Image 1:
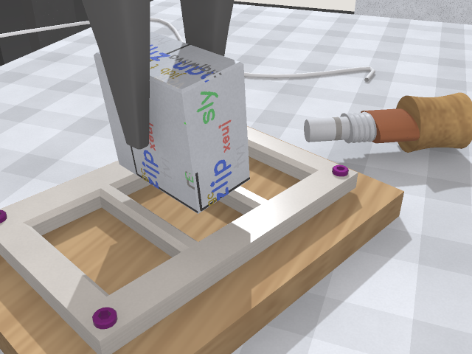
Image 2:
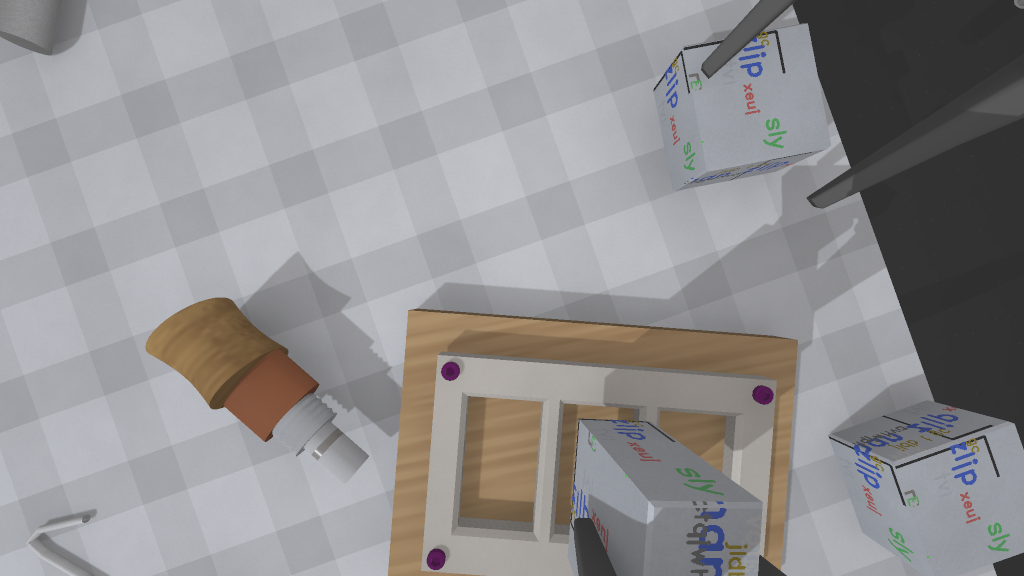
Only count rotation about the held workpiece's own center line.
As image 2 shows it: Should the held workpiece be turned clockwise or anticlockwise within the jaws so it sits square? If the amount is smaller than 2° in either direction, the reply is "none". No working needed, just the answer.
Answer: anticlockwise
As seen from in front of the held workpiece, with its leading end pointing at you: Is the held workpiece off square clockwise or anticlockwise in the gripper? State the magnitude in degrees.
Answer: 5.7° anticlockwise
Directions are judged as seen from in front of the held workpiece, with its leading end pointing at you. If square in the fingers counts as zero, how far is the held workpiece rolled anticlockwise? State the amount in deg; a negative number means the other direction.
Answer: 5.7
